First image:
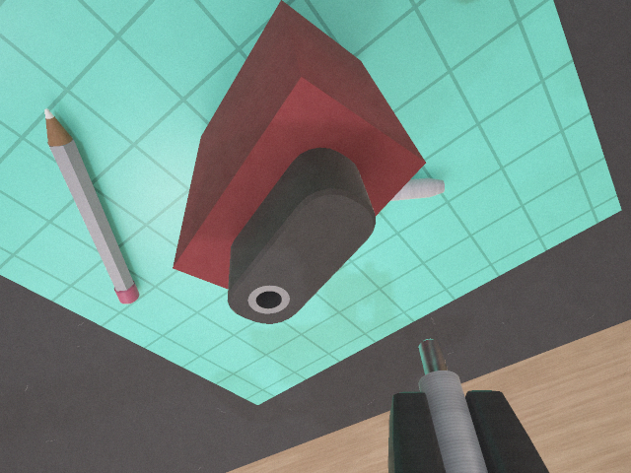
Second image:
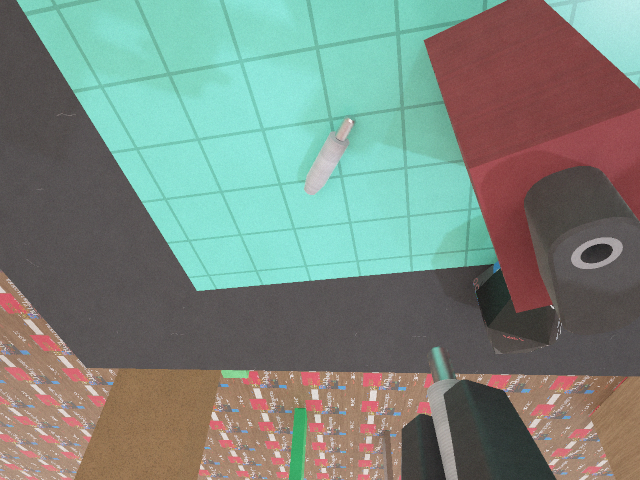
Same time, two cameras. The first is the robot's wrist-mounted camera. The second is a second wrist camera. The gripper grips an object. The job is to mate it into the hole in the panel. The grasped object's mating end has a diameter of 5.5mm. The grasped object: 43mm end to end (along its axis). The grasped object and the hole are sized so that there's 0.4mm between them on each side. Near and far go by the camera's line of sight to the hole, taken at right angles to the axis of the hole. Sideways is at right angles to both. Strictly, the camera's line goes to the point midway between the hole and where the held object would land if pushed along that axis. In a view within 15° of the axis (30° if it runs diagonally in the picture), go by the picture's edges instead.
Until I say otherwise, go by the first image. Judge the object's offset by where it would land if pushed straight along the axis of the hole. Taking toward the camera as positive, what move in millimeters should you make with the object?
20.7 mm
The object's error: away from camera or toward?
Away from the camera.
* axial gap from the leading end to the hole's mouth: 7.5 mm
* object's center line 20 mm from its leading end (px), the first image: [448, 418]
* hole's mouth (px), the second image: [596, 253]
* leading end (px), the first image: [428, 343]
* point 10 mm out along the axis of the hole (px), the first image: [270, 333]
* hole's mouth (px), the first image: [269, 299]
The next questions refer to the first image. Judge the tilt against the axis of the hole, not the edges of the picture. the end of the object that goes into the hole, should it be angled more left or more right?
left
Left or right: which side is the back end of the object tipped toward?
Left
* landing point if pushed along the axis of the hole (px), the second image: [432, 326]
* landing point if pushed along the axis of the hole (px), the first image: [419, 320]
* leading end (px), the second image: [437, 351]
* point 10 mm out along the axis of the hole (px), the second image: [617, 290]
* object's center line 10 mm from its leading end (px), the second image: [446, 386]
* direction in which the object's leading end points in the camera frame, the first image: [-0.01, -0.63, 0.77]
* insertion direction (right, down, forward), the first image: [-0.11, -0.63, 0.77]
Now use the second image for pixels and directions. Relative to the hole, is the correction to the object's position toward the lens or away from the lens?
Toward the lens
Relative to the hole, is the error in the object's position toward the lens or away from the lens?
Away from the lens
